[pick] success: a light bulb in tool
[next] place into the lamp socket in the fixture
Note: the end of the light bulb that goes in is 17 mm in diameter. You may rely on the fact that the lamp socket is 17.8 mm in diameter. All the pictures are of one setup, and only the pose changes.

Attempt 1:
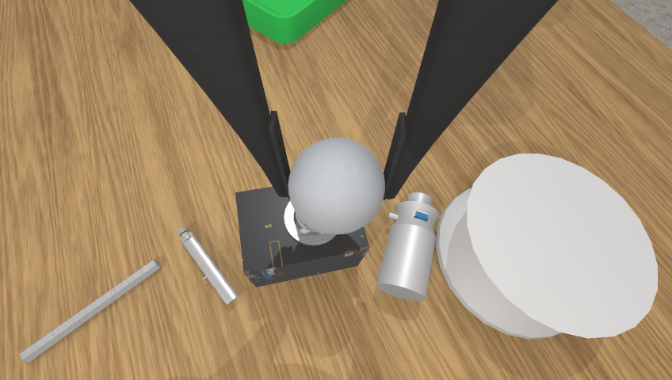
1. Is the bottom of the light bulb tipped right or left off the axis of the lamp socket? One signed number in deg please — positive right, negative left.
-11
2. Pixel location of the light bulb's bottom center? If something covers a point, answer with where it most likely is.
(313, 213)
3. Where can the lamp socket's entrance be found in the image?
(313, 216)
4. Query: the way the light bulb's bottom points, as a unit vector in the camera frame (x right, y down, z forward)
[-0.26, 0.30, 0.92]
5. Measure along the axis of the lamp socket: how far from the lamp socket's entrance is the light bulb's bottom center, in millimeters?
3.2 mm

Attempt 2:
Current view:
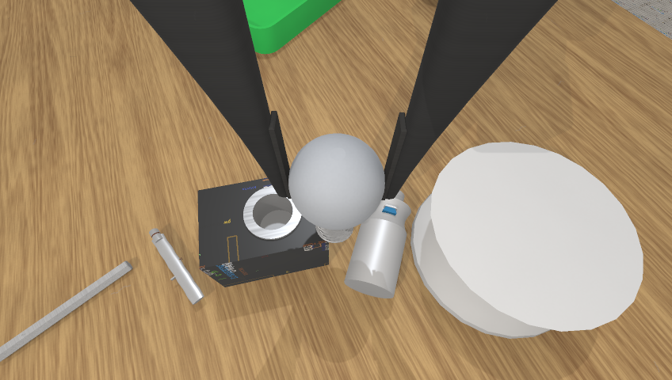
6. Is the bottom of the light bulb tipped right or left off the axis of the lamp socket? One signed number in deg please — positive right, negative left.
0
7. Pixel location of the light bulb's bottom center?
(334, 225)
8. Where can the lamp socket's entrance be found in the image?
(272, 211)
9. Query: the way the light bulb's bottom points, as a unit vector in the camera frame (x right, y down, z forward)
[-0.01, 0.48, 0.88]
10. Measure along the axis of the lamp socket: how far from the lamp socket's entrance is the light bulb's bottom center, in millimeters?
0.3 mm

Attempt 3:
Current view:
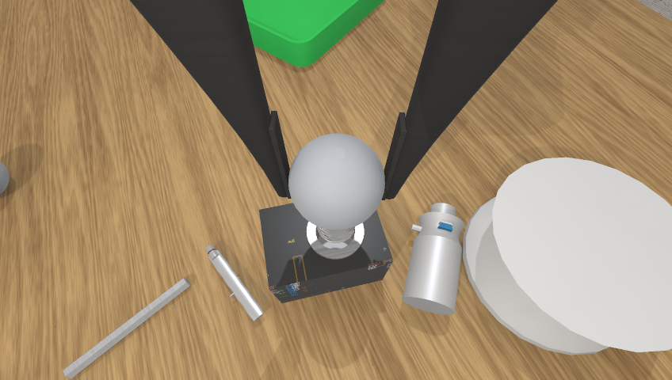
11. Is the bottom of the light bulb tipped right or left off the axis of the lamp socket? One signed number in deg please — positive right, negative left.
0
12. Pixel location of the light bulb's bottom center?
(335, 225)
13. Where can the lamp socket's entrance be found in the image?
(335, 230)
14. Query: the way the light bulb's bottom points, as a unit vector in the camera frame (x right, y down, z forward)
[0.01, 0.47, 0.88]
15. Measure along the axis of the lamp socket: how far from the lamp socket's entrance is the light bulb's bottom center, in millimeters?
6.1 mm

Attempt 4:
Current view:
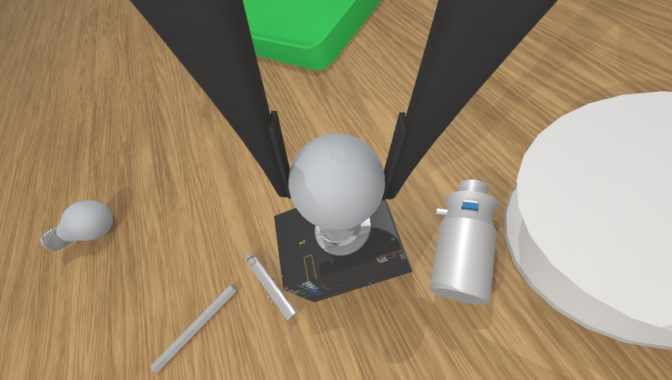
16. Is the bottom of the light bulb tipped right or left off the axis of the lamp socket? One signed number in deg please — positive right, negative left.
-19
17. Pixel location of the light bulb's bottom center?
(335, 225)
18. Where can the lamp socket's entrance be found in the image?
(341, 226)
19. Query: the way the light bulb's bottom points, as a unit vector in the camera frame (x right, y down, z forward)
[0.01, 0.47, 0.88]
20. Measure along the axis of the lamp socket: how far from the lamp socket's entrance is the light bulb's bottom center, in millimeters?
4.8 mm

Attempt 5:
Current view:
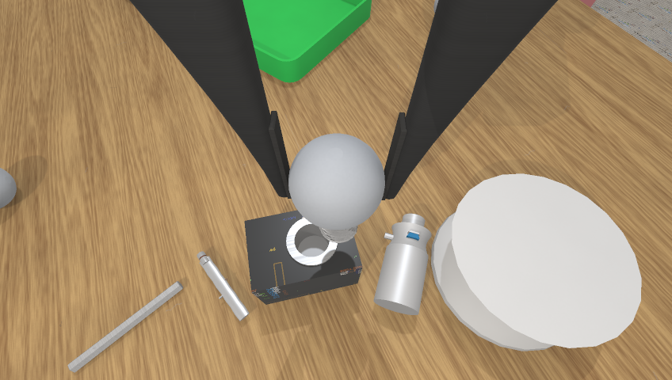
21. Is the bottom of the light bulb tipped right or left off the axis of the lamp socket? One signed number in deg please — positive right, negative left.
2
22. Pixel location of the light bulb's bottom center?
(338, 225)
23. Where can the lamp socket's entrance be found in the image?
(311, 239)
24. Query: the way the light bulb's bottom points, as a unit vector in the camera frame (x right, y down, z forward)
[0.04, 0.47, 0.88]
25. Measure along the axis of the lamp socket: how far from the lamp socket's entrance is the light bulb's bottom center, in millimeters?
23.8 mm

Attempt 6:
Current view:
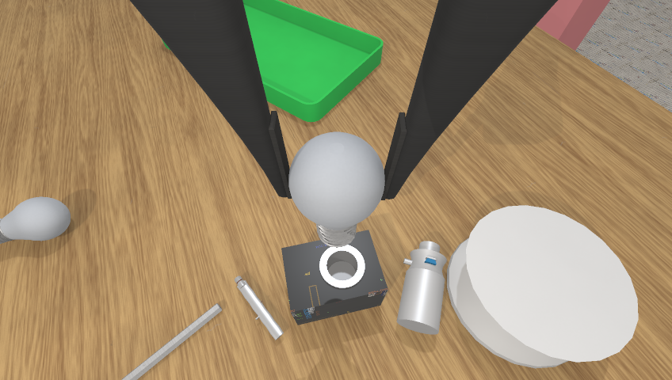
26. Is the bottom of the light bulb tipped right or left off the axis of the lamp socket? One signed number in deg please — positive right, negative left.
0
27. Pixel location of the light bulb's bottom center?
(336, 230)
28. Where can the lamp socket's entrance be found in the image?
(342, 265)
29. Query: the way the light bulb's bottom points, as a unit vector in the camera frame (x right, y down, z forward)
[0.02, 0.55, 0.84]
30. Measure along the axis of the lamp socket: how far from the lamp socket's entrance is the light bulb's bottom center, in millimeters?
49.9 mm

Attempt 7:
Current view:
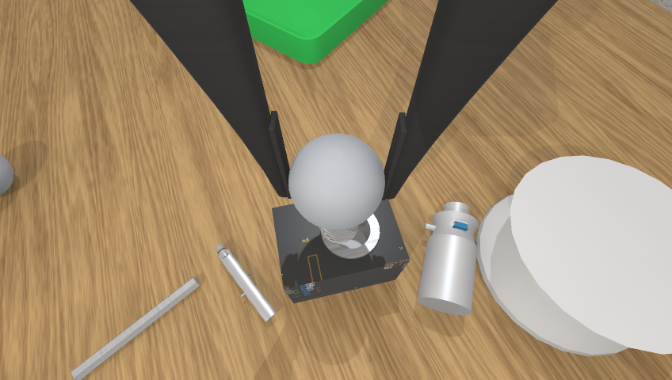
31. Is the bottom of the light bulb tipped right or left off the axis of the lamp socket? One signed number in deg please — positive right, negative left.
2
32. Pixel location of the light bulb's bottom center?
(338, 225)
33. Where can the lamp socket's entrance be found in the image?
(350, 229)
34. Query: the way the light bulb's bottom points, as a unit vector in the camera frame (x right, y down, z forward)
[0.04, 0.48, 0.88]
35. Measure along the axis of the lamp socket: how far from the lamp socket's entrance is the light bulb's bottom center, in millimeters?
3.4 mm

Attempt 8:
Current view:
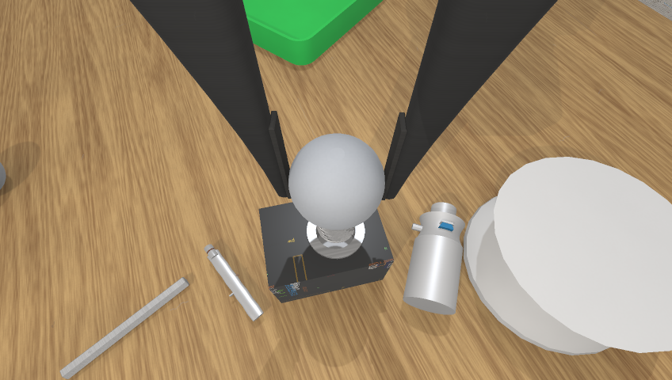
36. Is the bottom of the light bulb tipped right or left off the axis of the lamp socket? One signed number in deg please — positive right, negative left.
0
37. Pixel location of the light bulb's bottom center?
(335, 225)
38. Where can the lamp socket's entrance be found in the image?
(335, 229)
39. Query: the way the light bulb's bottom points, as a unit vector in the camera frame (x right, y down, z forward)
[0.01, 0.47, 0.88]
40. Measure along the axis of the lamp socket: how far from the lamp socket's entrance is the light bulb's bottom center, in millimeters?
4.9 mm
